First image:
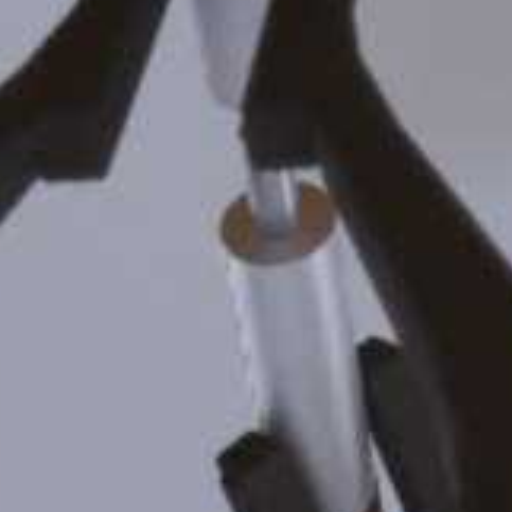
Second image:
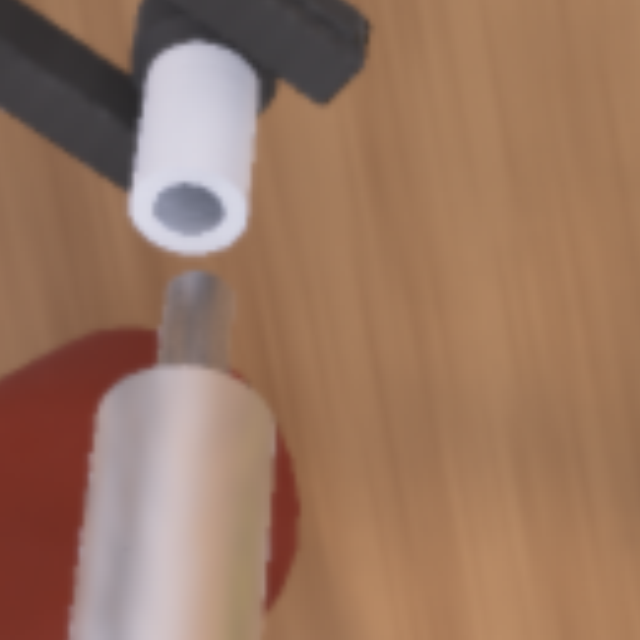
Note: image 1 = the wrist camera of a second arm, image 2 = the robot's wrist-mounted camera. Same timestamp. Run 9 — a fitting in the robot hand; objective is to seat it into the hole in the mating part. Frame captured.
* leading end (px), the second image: (199, 295)
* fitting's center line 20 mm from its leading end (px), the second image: (180, 492)
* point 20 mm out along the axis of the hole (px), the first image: (275, 223)
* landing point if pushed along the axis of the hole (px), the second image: (207, 223)
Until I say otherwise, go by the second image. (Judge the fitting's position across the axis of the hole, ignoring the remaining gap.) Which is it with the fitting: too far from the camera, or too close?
Too far from the camera, 1 mm.
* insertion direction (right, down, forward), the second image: [-0.04, -0.75, 0.66]
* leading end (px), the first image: (261, 127)
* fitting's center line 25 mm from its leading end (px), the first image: (290, 294)
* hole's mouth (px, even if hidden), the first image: (251, 80)
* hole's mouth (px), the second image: (188, 210)
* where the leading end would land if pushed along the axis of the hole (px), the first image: (252, 68)
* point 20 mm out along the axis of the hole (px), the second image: (167, 398)
